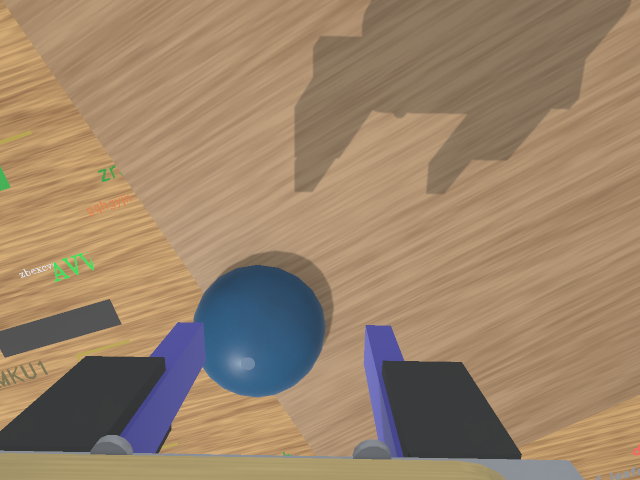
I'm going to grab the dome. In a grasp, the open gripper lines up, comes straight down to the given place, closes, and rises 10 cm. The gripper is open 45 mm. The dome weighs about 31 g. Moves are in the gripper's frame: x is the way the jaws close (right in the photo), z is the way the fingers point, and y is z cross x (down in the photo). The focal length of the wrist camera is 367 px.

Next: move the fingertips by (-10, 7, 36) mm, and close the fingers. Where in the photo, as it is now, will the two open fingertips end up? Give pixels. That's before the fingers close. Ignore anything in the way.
(209, 310) and (326, 312)

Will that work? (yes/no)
no

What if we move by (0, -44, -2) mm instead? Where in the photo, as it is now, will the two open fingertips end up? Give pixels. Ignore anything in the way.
(192, 186) and (372, 189)
